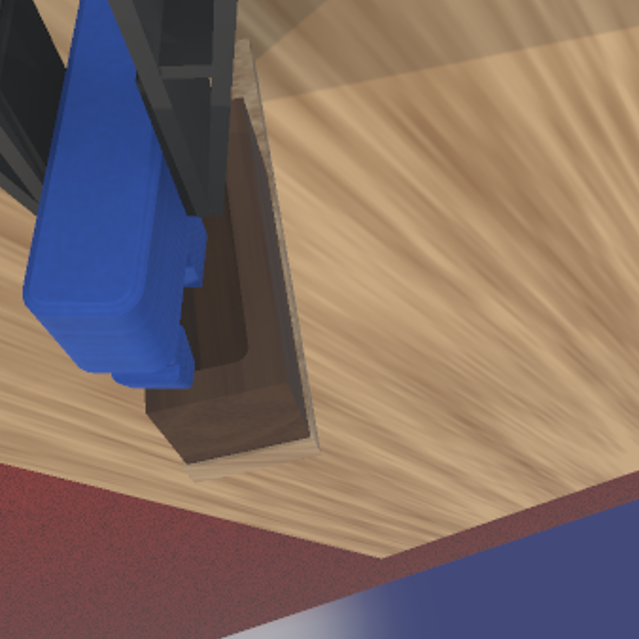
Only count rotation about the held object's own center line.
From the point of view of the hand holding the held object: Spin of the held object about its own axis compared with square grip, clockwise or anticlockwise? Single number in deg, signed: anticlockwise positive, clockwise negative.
-2
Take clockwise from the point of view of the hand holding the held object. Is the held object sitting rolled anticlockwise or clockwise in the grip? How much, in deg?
2° clockwise
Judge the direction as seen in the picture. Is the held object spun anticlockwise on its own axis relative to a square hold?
no
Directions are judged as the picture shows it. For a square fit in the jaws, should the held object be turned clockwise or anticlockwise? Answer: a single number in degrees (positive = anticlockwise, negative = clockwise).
2
